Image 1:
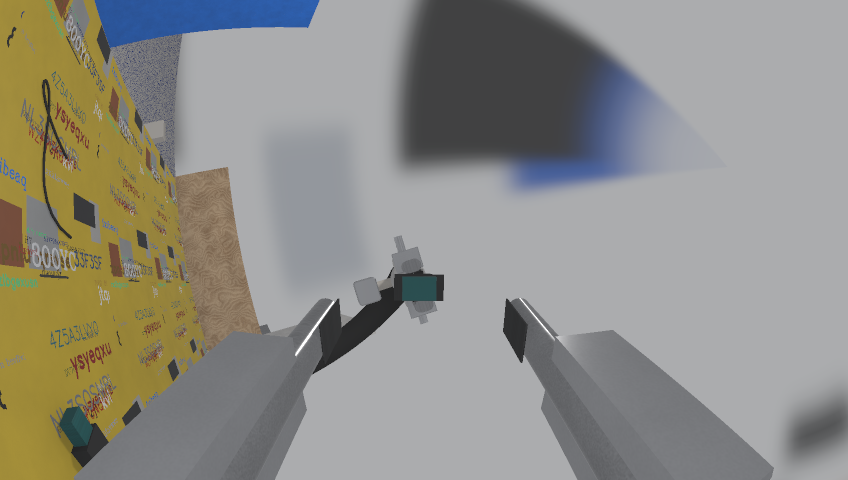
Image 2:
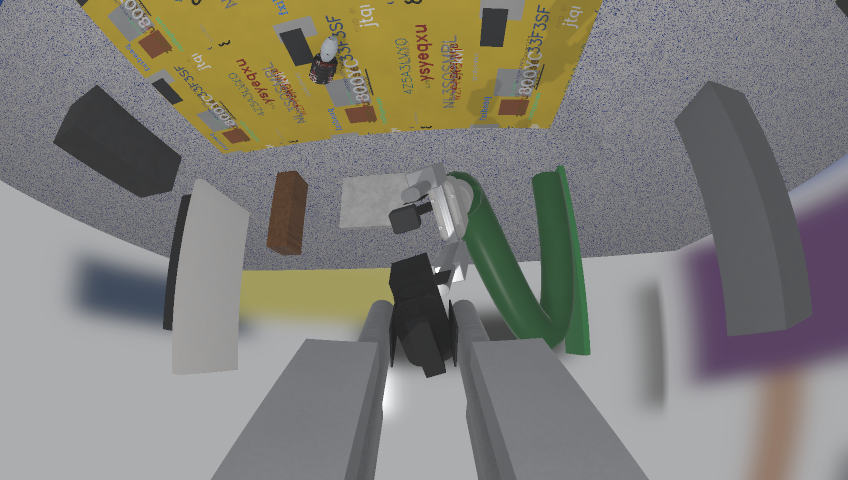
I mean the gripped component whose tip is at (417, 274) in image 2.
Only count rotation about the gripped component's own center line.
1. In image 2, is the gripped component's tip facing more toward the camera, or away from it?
Away
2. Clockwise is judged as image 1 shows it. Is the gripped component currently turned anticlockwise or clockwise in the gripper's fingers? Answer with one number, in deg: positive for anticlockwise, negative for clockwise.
-18
